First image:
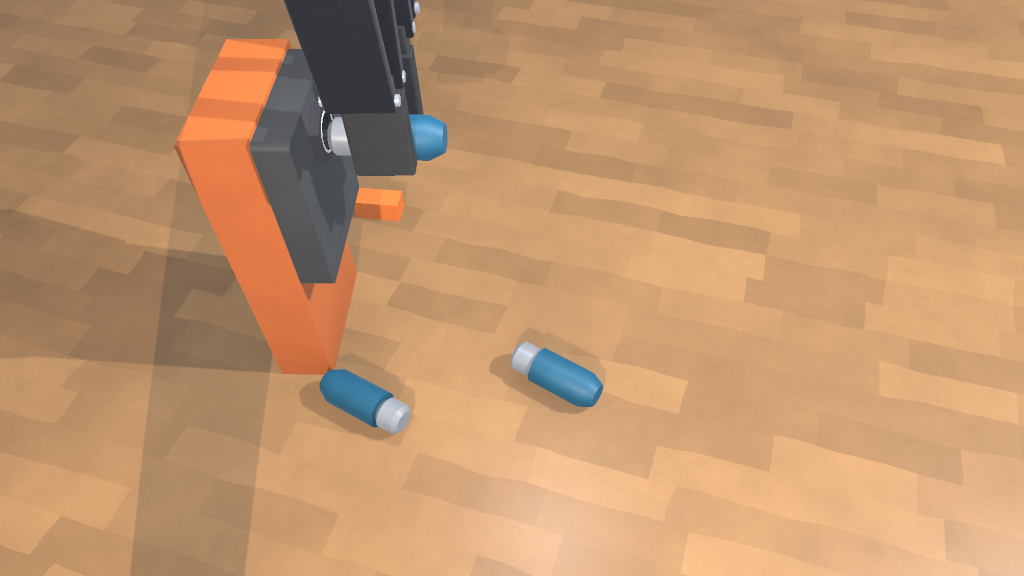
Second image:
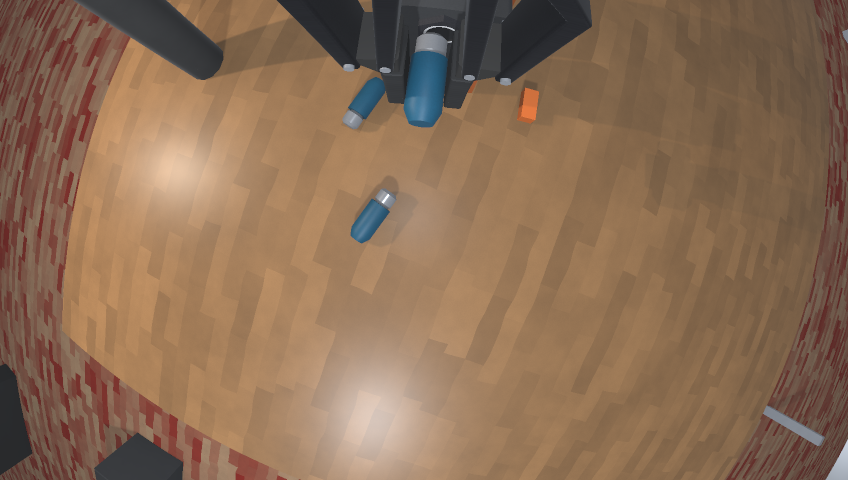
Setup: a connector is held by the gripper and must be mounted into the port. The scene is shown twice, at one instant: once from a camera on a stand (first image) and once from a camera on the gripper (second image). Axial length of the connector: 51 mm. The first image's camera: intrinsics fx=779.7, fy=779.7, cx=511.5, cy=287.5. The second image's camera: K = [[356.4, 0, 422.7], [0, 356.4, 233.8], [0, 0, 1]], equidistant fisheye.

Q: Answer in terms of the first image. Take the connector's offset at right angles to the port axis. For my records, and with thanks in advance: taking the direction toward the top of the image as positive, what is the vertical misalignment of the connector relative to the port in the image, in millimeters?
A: -2.5 mm

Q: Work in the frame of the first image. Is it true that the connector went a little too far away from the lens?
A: No
